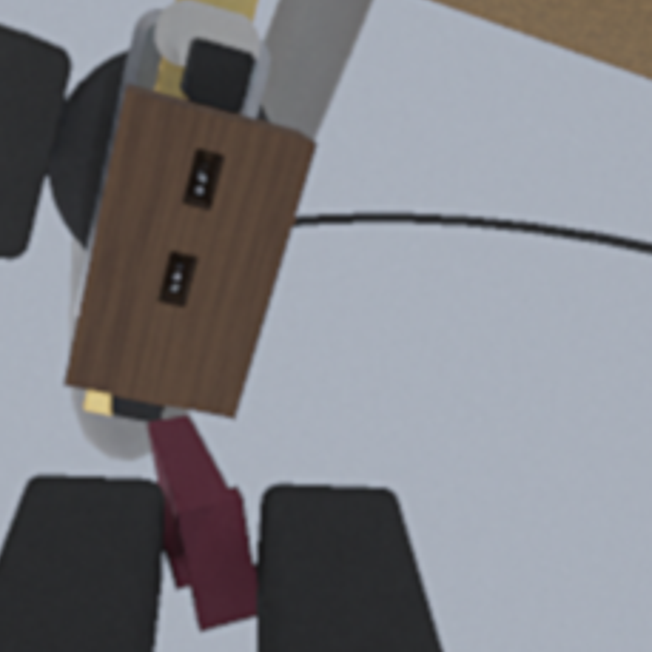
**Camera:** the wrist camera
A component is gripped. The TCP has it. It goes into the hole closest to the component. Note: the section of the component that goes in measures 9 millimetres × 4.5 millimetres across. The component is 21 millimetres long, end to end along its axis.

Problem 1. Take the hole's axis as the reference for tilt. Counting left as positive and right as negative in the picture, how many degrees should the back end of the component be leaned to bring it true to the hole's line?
7.8°

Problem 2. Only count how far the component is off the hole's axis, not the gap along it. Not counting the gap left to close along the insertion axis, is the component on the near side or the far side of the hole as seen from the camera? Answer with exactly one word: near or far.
near

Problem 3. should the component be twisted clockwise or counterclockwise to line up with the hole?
clockwise

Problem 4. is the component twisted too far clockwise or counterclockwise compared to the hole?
counterclockwise

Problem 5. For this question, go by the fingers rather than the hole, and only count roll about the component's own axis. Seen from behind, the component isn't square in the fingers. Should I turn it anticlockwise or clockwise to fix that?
clockwise

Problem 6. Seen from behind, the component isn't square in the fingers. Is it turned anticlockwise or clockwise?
anticlockwise

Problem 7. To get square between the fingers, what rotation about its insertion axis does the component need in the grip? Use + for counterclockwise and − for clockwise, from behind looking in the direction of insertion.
-10.9°

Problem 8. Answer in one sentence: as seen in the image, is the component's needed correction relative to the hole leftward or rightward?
Its needed correction is rightward.

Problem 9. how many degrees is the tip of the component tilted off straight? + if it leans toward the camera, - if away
-5.5°
